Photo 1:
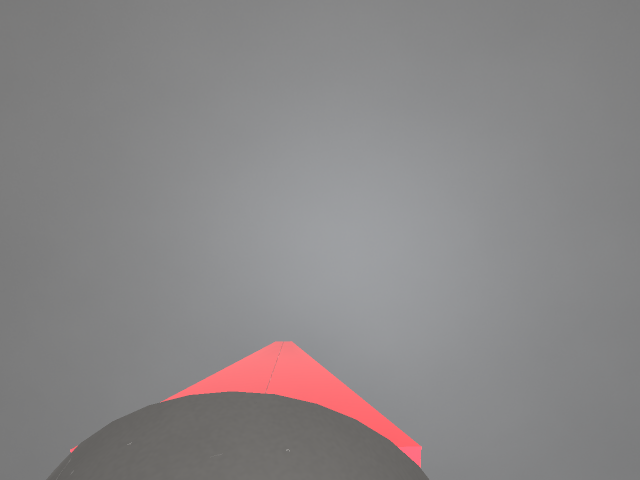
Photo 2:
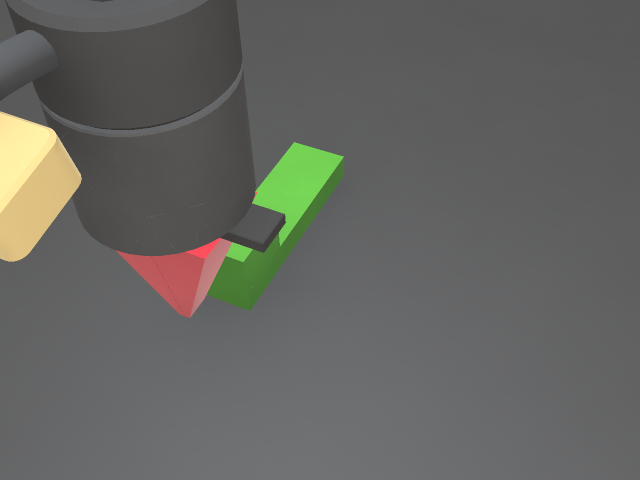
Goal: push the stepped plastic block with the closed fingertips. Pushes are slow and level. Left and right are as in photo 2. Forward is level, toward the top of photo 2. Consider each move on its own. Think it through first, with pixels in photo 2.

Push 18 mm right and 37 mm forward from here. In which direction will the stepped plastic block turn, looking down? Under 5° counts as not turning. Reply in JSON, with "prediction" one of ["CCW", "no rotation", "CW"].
Center of mass: (262, 227)
Path: (192, 307) to (234, 251)
The line of the push goes through the center of mass.
That leaves almost no lever to turn it.
Answer: {"prediction": "no rotation"}

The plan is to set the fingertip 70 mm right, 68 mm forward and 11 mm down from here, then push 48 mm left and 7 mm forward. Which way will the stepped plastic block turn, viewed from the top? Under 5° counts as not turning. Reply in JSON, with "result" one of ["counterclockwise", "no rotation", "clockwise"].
Center of mass: (262, 227)
Path: (336, 223) to (249, 216)
Looking along the push, its line passes 12 mm right of the center of mass.
Pushing on the right turns it counterclockwise.
Answer: {"result": "counterclockwise"}

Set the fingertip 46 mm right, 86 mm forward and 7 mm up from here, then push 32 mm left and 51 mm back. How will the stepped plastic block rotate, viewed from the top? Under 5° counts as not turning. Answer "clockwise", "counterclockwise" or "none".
Center of mass: (262, 227)
Path: (291, 176) to (225, 244)
The line of the push goes through the center of mass.
That leaves almost no lever to turn it.
Answer: none

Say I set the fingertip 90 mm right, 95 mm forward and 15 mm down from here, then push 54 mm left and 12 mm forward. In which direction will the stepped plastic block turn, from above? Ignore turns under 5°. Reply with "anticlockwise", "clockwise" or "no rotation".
Center of mass: (262, 227)
Path: (370, 193) to (277, 181)
Looking along the push, its line passes 47 mm right of the center of mass.
Pushing on the right turns it counterclockwise.
Answer: anticlockwise

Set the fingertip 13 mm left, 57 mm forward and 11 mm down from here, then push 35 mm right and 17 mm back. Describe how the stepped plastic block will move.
Center of mass: (262, 227)
Path: (183, 238) to (246, 260)
Looking along the push, its line passes 22 mm right of the center of mass.
Pushing on the right turns it counterclockwise.
Answer: It slides, and turns counterclockwise by about 25° (seen from above).
